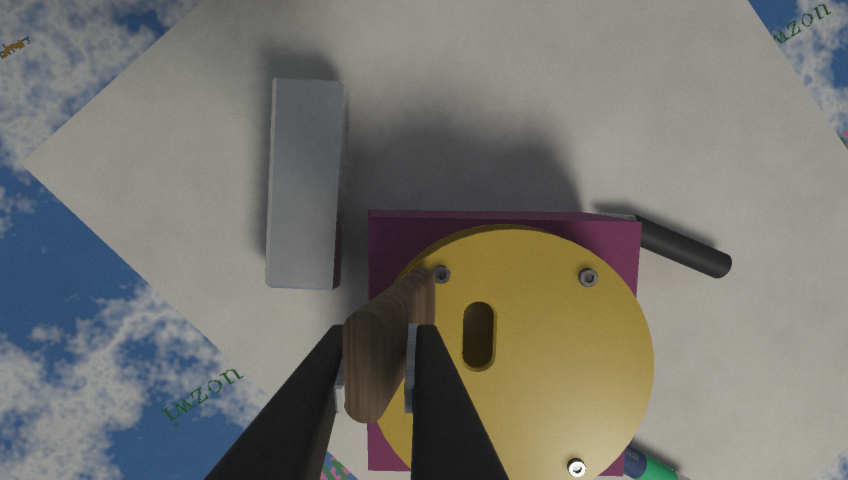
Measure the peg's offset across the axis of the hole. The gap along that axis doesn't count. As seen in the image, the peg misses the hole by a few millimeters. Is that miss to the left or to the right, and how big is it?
To the left, 16 mm
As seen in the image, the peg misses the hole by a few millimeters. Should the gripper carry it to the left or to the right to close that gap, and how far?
To the right, 16 mm
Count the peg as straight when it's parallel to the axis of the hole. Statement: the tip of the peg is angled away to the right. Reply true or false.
true
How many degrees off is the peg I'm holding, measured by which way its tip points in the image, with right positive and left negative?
7.9°
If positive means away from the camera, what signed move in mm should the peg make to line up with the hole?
+17 mm
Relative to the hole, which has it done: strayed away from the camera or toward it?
toward
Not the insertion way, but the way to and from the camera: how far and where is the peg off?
17 mm too close to the camera
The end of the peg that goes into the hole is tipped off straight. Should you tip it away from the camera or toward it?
toward
